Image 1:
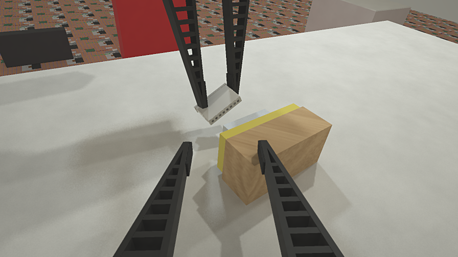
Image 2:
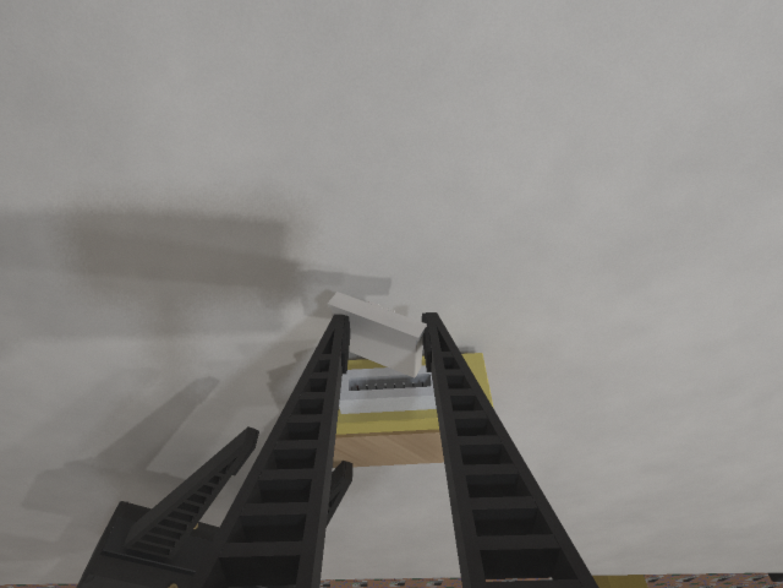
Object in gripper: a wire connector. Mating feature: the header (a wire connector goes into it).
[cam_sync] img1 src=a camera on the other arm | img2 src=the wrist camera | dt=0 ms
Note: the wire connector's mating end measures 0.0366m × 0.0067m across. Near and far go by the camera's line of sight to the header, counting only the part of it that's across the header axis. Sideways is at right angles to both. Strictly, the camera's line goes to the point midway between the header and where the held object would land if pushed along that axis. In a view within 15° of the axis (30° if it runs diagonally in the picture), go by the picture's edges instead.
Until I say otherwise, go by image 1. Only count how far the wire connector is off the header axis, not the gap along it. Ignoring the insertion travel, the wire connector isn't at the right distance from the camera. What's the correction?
Move it farther from the camera.
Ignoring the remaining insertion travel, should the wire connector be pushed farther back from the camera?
Yes.
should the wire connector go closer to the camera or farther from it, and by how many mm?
farther from the camera, 3.8 mm
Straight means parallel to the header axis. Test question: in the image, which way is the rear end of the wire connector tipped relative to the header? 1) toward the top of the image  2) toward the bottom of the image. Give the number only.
1
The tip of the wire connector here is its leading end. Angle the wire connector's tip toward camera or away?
away
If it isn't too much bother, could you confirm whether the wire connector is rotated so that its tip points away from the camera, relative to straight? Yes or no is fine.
No
